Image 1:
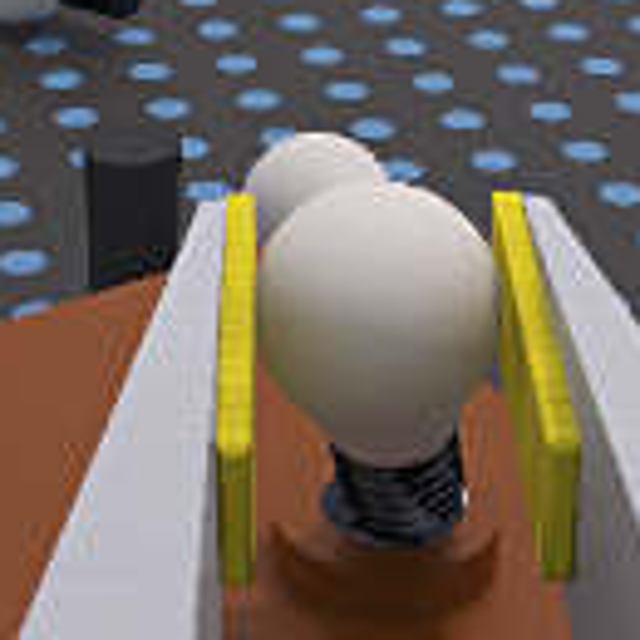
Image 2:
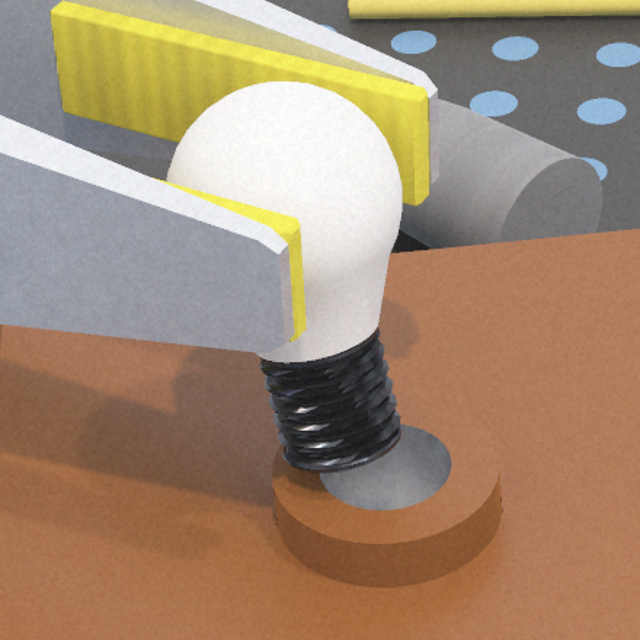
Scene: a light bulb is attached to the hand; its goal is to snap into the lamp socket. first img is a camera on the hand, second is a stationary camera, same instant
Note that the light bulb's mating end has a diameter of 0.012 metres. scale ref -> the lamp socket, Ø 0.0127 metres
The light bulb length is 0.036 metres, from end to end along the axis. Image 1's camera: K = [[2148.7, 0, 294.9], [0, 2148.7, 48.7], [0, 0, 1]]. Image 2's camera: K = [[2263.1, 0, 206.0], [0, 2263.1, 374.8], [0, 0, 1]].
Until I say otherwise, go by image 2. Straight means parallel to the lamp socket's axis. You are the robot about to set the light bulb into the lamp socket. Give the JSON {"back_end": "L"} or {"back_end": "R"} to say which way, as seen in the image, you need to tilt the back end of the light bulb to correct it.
{"back_end": "R"}
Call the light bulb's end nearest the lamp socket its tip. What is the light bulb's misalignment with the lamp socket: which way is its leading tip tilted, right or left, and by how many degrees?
Right, 8 degrees
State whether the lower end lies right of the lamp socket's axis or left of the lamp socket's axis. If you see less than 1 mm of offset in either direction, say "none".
Left
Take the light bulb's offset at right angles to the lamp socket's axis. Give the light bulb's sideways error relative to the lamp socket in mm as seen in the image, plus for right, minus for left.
-3.8 mm
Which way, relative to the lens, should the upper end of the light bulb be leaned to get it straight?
Toward the lens
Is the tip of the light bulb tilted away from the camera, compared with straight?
No
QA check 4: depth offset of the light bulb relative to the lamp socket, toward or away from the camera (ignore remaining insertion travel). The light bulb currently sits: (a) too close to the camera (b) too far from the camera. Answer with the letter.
b
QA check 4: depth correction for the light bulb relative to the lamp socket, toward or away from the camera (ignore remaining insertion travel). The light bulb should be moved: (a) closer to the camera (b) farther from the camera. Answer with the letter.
a
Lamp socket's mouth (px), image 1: (385, 502)
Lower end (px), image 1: (404, 503)
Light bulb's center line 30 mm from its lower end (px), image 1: (371, 270)
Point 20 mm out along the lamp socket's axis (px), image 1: (392, 320)
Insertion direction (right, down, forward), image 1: [-0.01, 0.92, 0.40]
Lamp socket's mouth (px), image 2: (385, 466)
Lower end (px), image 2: (343, 445)
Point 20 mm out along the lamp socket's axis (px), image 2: (371, 299)
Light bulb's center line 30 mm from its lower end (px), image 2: (272, 155)
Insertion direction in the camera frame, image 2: [0.11, 0.78, 0.62]
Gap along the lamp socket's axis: 2.5 mm
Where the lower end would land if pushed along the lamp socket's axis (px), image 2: (345, 465)
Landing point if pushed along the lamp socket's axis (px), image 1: (403, 525)
